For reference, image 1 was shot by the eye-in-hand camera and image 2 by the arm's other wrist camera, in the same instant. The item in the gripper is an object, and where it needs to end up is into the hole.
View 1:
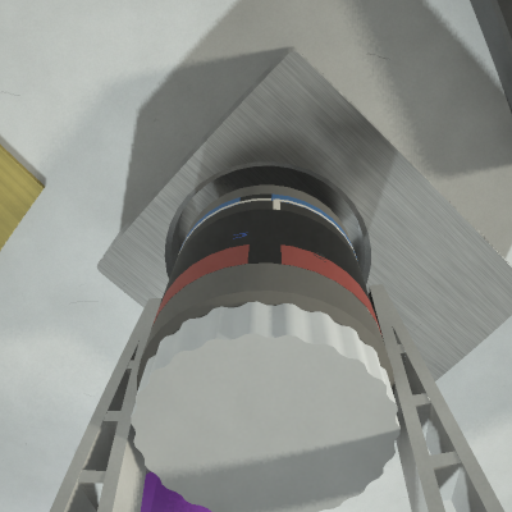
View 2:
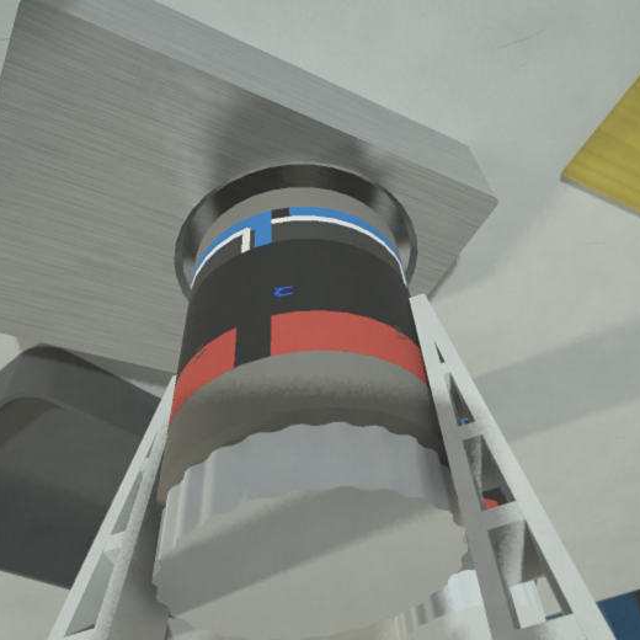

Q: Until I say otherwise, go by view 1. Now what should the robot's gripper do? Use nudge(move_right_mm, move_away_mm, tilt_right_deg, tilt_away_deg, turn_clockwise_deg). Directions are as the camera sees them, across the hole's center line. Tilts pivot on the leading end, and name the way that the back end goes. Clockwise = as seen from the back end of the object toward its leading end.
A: nudge(0.0, -0.4, 0, 0, 0)
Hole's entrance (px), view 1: (267, 262)
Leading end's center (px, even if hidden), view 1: (267, 265)
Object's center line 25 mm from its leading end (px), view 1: (267, 300)
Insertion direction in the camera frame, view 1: [-0.08, -0.28, 0.96]
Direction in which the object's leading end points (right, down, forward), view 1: [-0.08, -0.28, 0.96]
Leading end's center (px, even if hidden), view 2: (299, 267)
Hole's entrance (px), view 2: (299, 264)
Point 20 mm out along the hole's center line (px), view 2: (302, 310)
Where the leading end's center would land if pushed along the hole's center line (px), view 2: (299, 263)
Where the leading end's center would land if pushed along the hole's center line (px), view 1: (267, 263)
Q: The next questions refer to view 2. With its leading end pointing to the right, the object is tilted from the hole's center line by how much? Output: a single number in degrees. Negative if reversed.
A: 0
